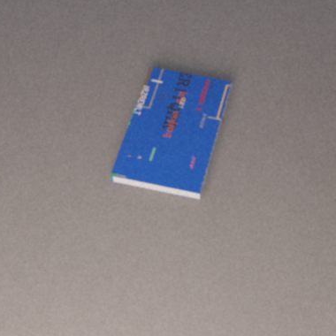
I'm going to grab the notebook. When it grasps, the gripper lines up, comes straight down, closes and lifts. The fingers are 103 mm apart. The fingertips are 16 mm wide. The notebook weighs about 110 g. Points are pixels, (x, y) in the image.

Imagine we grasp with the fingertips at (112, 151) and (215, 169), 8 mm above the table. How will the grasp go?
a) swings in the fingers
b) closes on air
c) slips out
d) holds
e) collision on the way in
d
